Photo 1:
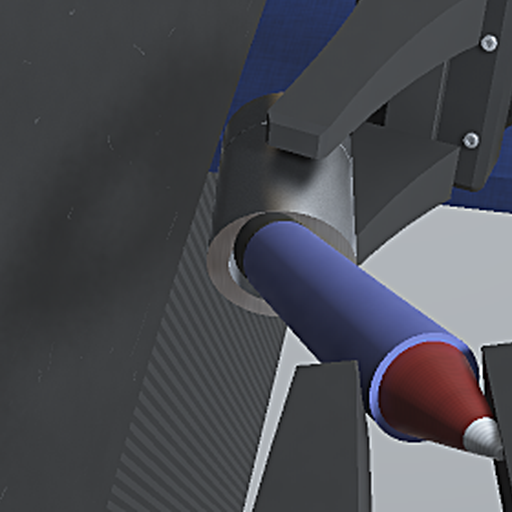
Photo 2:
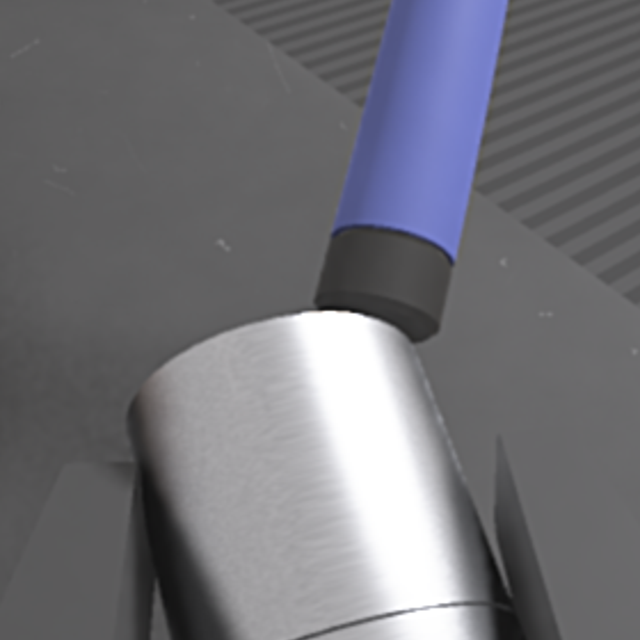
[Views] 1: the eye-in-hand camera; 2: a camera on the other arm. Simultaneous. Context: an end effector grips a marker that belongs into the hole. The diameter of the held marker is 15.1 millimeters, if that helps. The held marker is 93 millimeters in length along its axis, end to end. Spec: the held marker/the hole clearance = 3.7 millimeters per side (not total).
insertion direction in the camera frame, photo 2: [0.26, 0.67, -0.70]
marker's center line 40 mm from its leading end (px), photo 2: [442, 36]
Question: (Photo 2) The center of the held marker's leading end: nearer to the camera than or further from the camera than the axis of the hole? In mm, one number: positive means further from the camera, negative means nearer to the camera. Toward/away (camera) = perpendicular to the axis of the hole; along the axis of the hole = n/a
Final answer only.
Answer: 5.0
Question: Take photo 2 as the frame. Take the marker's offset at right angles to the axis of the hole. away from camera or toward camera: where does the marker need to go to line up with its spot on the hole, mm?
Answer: toward camera, 5.0 mm
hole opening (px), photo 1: [281, 267]
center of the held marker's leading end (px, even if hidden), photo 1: [269, 247]
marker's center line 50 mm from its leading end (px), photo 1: [360, 330]
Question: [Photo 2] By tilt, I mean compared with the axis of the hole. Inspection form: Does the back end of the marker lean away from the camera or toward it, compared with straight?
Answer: The back end leans 13° toward the camera.
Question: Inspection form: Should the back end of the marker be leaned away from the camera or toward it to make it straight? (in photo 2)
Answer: The back end should be leaned 13° away from the camera.
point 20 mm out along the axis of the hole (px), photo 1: [278, 337]
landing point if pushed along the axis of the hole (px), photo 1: [271, 218]
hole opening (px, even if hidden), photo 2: [274, 403]
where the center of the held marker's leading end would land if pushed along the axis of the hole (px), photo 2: [397, 386]
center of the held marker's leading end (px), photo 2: [374, 324]
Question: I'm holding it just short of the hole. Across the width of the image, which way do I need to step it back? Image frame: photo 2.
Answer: To the left.
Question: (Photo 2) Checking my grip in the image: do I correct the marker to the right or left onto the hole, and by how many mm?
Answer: Left, 13.3 mm
